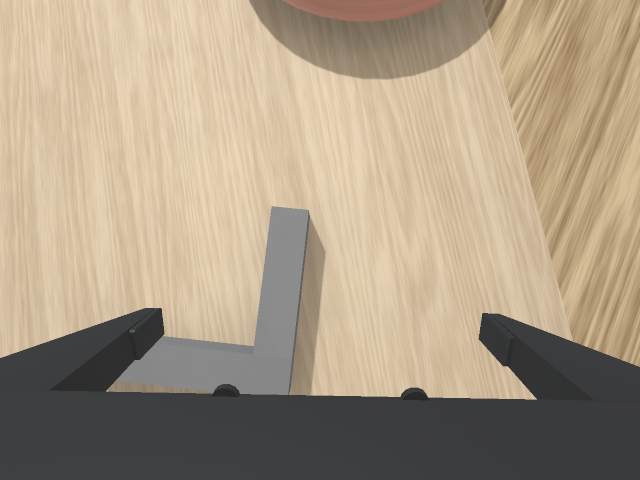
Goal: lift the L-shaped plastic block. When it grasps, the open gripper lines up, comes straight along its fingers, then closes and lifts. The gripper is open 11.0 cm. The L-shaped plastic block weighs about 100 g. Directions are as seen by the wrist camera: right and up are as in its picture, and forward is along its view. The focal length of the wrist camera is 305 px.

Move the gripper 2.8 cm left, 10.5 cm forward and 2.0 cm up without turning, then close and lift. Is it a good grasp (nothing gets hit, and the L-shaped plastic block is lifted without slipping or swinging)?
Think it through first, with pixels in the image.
Open fingertips: (201, 251) and (359, 254)
Their height above the table: 0.6 cm
Way in: clear.
The fingers overlap it by 1.7 cm from their tips.
Width at the pads: 2.4 cm
Once gripped, the pads press on it head-on.
Weight: about 100 g
Center of mass: (231, 327)
The pads can hold that.
Answer: Yes.
